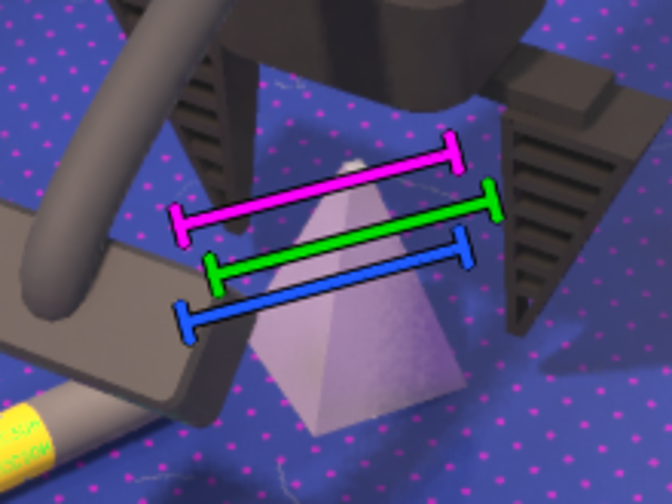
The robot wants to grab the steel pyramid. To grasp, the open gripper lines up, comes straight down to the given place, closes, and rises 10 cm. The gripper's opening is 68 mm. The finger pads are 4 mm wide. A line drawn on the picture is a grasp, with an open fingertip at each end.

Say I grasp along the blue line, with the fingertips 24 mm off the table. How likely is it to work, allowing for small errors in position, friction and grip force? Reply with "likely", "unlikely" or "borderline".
likely
